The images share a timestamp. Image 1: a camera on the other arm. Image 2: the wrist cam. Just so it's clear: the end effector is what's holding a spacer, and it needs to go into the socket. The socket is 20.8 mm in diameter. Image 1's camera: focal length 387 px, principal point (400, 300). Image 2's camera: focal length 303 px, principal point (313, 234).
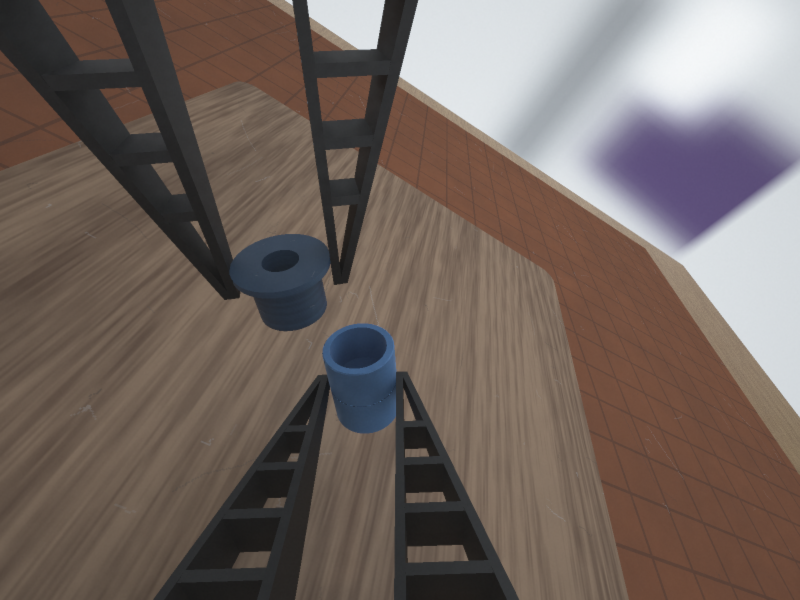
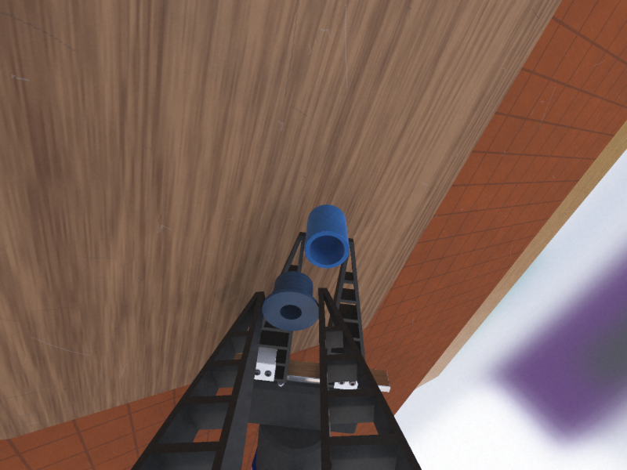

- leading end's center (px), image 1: (294, 307)
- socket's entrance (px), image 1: (358, 346)
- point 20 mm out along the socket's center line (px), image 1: (351, 304)
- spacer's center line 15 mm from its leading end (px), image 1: (282, 268)
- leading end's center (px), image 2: (293, 285)
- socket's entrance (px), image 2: (326, 250)
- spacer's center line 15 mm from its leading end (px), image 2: (291, 307)
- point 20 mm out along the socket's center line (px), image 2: (326, 271)
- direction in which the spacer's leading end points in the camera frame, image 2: [0.03, -0.57, 0.82]
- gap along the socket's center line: 25.7 mm
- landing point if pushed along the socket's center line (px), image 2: (297, 257)
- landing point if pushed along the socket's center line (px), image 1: (310, 363)

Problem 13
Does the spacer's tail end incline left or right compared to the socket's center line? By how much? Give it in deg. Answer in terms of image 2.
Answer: right, 1°

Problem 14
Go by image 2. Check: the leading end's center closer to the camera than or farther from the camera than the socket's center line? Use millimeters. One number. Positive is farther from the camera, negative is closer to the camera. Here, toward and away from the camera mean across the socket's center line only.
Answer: 6.1

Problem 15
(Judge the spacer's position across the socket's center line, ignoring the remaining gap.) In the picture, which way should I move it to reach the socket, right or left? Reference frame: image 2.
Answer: right

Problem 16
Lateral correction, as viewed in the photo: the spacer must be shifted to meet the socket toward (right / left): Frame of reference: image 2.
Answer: Right

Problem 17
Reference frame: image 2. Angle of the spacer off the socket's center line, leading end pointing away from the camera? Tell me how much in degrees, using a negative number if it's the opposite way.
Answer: -4

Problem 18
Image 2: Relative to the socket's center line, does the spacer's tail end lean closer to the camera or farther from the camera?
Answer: farther

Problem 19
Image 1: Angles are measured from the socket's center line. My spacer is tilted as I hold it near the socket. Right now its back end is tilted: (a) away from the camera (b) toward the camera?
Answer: b

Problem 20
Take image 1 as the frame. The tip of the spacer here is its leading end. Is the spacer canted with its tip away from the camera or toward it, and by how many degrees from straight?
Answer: Tip away from the camera, 4°
